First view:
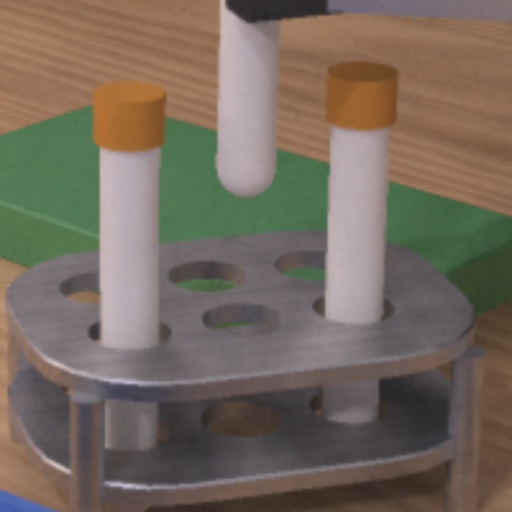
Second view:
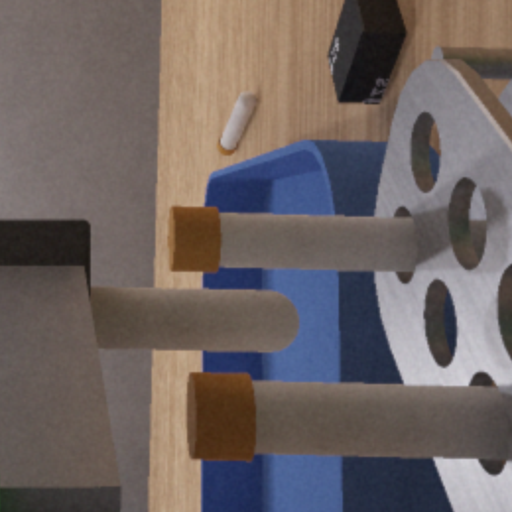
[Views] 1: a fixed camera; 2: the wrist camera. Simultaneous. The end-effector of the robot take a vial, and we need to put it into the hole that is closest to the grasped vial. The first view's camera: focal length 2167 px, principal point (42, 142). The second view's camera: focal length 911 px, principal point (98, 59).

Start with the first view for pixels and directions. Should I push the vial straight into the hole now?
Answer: Yes. It's lined up and straight, so guide it straight in.
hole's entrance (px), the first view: (242, 319)
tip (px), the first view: (245, 194)
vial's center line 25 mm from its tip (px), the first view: (249, 33)
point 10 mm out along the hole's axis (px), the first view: (244, 259)
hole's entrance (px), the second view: (439, 322)
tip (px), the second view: (298, 321)
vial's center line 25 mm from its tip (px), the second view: (127, 318)
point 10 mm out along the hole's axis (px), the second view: (371, 321)
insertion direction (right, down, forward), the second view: [1.00, 0.03, 0.02]
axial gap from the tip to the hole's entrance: 21 mm
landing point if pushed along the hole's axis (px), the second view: (438, 325)
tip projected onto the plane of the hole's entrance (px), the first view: (242, 321)

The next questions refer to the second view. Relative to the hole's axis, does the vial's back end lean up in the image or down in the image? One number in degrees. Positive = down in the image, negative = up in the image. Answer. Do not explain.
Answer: +0.3

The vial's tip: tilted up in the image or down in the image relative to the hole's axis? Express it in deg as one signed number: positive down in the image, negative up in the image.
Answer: -0.3

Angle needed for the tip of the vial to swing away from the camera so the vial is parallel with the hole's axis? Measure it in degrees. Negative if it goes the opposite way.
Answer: -0.5

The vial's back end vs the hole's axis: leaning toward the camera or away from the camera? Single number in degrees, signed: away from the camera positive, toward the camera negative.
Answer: -0.5
